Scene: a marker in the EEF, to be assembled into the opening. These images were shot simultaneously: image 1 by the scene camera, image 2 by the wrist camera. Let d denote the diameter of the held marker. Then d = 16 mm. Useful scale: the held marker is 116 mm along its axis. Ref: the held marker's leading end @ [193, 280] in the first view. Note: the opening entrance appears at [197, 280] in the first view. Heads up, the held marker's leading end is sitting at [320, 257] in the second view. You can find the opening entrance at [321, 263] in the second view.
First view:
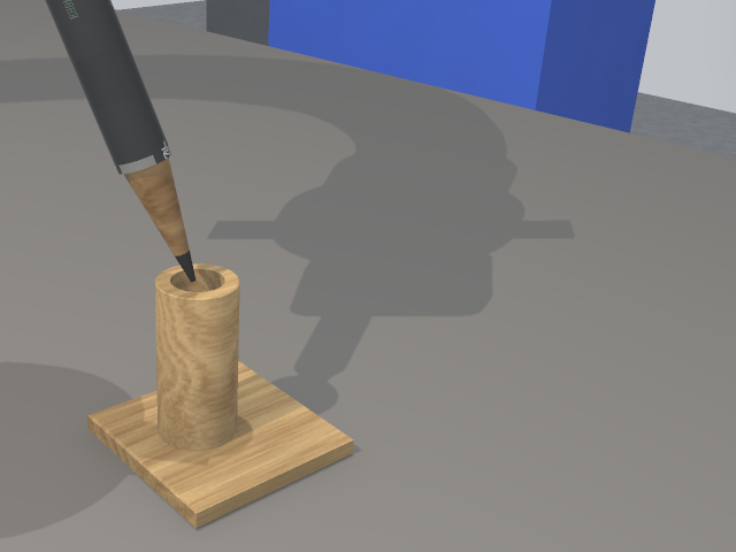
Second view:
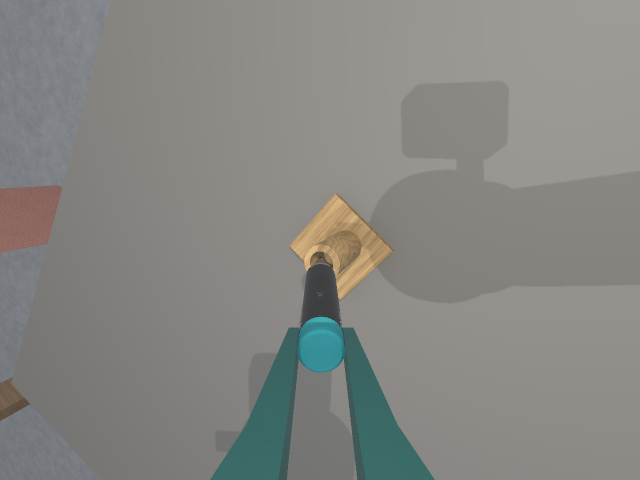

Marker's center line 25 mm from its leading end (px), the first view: [162, 204]
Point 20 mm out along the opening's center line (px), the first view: [197, 218]
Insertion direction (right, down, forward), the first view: [-0.07, 0.91, 0.42]
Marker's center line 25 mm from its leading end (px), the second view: [320, 269]
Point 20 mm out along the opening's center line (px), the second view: [309, 272]
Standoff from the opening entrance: 2 mm
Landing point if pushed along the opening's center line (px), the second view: [321, 257]
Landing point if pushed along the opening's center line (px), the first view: [193, 286]
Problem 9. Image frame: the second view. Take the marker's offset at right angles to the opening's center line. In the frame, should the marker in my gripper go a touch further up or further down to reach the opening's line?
down
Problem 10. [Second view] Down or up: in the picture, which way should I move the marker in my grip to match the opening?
down
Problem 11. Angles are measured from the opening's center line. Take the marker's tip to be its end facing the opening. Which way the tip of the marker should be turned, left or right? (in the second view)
It should be turned to the right.
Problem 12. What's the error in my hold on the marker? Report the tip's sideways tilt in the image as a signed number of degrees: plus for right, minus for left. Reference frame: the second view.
-22°
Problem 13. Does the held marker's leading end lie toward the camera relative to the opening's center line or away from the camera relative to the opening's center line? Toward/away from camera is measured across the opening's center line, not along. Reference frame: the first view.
Toward
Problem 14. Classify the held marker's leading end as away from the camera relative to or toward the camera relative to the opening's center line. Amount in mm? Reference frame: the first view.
Toward, 4 mm
